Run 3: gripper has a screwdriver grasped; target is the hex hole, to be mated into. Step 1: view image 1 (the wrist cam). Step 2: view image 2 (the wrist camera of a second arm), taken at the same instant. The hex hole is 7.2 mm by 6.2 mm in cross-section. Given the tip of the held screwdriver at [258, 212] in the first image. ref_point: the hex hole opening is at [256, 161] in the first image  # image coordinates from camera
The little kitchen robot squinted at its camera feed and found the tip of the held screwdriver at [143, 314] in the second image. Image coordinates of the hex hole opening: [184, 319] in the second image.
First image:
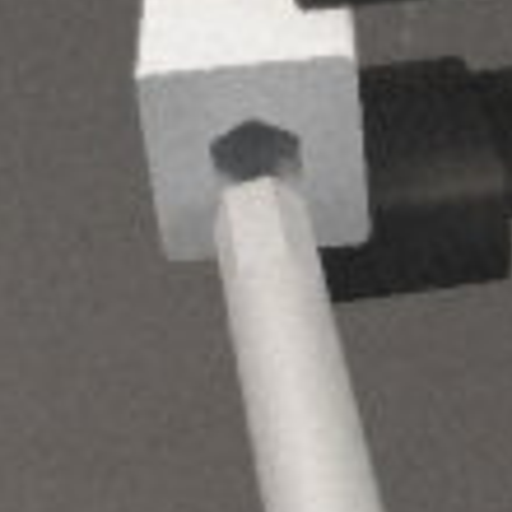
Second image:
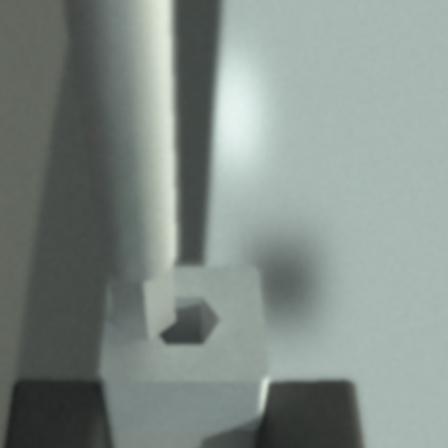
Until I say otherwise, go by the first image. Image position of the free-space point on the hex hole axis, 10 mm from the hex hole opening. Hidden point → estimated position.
[257, 245]
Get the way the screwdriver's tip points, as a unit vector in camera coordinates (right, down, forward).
[-0.21, -0.71, 0.67]
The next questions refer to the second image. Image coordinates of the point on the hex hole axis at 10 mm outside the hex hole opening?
[184, 248]
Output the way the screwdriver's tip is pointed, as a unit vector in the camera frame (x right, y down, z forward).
[0.01, 0.67, 0.74]
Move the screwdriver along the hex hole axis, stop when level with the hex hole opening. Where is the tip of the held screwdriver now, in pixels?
[143, 317]
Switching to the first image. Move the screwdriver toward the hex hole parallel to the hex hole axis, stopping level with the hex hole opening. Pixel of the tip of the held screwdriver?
[258, 208]
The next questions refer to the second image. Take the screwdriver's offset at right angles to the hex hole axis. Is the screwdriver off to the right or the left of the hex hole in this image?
The left
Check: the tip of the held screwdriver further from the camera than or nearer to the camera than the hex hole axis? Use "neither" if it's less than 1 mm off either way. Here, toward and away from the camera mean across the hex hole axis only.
neither
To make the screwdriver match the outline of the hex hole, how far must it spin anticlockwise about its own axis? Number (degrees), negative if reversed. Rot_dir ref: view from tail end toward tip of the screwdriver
19
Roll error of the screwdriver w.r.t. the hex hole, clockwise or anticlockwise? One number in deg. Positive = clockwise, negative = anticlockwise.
19
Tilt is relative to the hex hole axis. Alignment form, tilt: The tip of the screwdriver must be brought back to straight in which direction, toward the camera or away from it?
The tip must be brought back 6° toward the camera.
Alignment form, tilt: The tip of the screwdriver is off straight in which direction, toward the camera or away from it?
The tip is off straight by 6° away from the camera.
